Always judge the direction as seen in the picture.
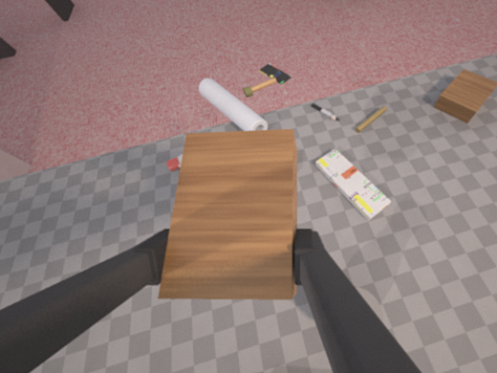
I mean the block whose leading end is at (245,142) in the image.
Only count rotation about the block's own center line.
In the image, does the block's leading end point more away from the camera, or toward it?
away
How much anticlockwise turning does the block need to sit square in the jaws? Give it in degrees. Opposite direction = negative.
-4
